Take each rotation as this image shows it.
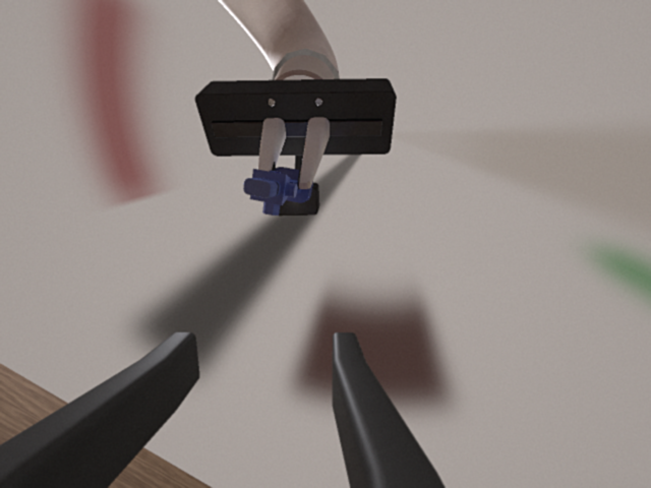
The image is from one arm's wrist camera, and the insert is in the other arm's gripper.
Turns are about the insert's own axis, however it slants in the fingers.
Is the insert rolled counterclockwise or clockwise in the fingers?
Clockwise

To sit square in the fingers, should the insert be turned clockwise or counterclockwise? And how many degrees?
Counterclockwise, 11°
